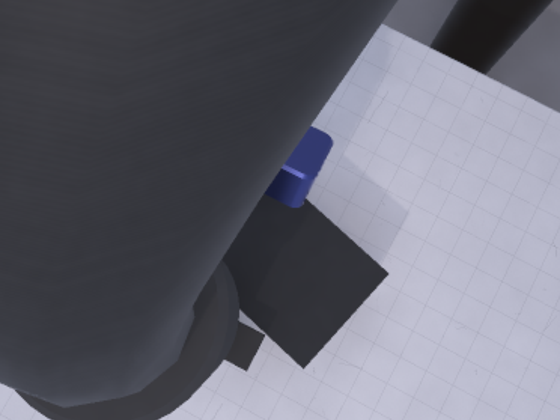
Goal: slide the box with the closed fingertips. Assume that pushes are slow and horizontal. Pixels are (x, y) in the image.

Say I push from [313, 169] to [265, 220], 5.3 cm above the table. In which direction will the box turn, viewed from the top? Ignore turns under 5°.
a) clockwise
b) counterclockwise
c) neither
b
